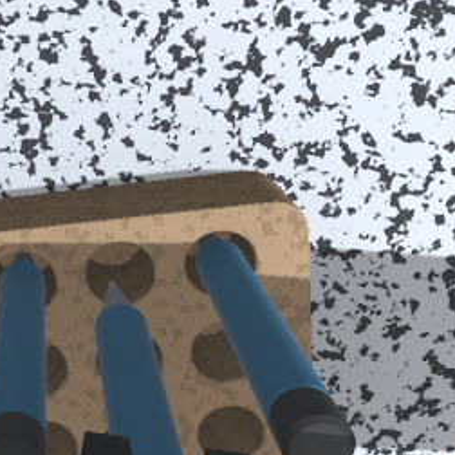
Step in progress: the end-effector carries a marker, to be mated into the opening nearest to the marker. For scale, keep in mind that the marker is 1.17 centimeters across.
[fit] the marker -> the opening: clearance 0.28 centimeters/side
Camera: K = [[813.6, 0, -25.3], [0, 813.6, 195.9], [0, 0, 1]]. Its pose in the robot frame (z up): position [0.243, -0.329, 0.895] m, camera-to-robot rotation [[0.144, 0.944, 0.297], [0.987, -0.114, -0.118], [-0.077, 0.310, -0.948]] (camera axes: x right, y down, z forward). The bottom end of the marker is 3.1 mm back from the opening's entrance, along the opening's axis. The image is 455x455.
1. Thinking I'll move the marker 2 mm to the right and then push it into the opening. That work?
Yes. It's already straight, so go ahead.

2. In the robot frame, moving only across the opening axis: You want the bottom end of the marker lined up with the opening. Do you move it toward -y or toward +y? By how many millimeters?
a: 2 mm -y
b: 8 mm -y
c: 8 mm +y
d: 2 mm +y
d

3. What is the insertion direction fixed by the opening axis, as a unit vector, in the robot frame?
[0.00, 0.00, -1.00]

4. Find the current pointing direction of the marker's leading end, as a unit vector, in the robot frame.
[0.00, 0.00, -1.00]

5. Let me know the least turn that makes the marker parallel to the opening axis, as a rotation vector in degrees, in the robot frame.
[0, 0, 0]

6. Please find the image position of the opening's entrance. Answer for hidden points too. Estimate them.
(120, 274)

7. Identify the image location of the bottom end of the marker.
(111, 282)

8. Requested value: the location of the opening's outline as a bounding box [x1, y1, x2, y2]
[85, 242, 154, 305]

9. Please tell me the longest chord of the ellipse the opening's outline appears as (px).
69

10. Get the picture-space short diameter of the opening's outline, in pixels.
62

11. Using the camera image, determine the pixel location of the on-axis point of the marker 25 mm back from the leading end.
(121, 328)

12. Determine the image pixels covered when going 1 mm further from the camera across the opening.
3.6

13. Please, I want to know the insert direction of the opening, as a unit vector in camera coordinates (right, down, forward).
[0.08, -0.31, 0.95]

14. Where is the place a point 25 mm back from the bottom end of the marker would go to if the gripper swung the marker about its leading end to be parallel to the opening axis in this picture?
(120, 328)

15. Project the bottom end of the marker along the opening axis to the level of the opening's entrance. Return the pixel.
(110, 277)

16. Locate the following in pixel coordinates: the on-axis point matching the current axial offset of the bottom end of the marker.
(121, 279)
